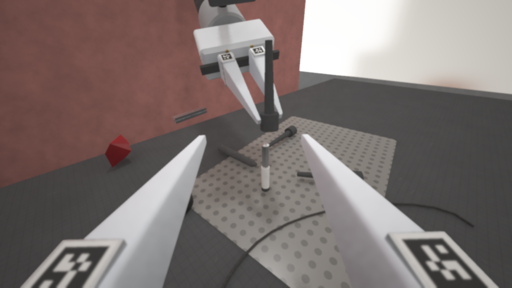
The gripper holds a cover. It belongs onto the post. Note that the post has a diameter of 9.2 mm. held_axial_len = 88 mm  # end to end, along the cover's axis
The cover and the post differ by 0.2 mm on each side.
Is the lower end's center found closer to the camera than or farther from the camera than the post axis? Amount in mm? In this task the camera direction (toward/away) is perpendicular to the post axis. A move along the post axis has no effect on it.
Can't tell exactly from this view: probably between 10.0 mm closer and 0.0 mm. I'd look again from closer, or from another side.

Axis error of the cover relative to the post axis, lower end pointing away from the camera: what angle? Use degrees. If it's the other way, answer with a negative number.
-7

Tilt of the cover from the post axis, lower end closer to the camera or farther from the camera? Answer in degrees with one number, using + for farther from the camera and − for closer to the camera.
-7
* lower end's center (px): (269, 129)
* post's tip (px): (265, 143)
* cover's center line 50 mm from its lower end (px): (269, 82)
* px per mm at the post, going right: 0.8
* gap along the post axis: 21.4 mm
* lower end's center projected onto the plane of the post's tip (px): (269, 145)
